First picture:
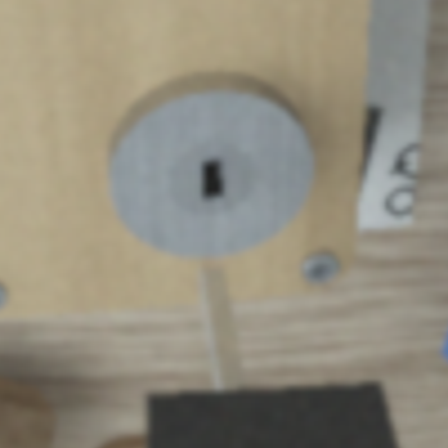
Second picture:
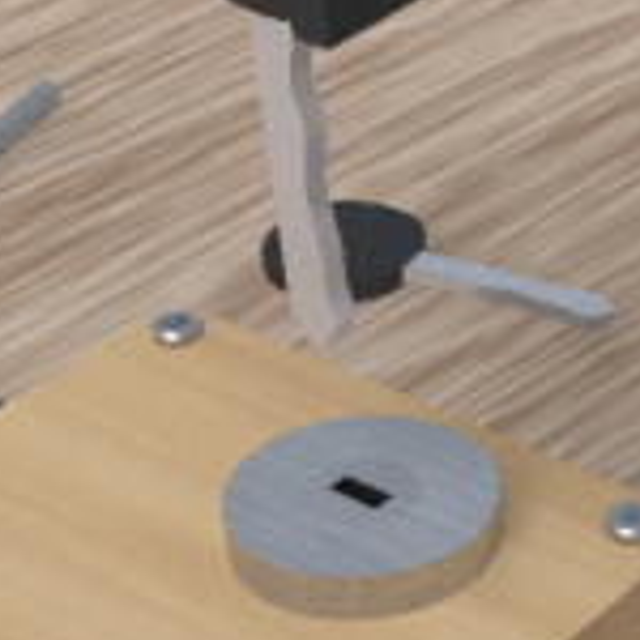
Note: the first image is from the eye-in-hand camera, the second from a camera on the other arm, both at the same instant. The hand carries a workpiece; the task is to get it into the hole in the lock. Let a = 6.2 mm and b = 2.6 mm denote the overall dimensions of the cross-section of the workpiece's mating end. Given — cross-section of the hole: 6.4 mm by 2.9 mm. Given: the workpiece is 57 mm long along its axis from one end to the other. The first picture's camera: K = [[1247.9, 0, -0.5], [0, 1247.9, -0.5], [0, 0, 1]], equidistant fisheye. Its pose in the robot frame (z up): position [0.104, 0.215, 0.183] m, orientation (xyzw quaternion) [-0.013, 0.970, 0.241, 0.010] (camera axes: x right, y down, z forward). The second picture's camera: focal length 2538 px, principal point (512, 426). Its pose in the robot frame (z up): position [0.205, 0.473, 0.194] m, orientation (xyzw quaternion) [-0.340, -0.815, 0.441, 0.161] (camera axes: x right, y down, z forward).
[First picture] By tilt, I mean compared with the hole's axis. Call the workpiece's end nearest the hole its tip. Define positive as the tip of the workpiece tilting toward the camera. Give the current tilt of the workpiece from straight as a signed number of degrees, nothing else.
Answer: -3
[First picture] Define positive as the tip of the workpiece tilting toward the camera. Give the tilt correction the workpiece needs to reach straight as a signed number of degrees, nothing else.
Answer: 3
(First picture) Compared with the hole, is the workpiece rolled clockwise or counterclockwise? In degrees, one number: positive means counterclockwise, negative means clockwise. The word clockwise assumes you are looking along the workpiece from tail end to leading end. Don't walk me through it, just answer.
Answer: -2
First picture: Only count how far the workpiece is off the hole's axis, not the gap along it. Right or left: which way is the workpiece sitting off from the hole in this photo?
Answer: left
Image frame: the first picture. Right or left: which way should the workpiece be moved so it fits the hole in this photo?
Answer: right
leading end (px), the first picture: (209, 272)
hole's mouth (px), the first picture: (212, 179)
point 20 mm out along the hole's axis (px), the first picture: (230, 276)
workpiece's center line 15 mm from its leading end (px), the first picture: (223, 352)
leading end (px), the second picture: (328, 340)
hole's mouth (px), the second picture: (360, 492)
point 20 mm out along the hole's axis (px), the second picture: (345, 320)
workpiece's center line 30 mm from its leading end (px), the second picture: (287, 45)
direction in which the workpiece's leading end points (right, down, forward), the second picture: [0.08, 0.84, 0.53]
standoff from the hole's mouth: 1.90 cm
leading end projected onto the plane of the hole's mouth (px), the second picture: (343, 504)
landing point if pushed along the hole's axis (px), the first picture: (193, 180)
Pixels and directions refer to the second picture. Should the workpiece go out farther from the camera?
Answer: Yes
